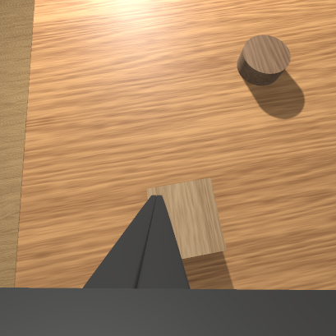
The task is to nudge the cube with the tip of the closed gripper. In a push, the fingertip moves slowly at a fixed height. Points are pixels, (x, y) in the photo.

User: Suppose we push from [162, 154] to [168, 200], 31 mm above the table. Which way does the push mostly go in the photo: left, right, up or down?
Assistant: down

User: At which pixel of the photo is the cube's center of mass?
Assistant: [183, 217]

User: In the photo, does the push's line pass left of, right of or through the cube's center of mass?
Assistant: Left of it

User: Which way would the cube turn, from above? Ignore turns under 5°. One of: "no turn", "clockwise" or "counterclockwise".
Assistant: counterclockwise
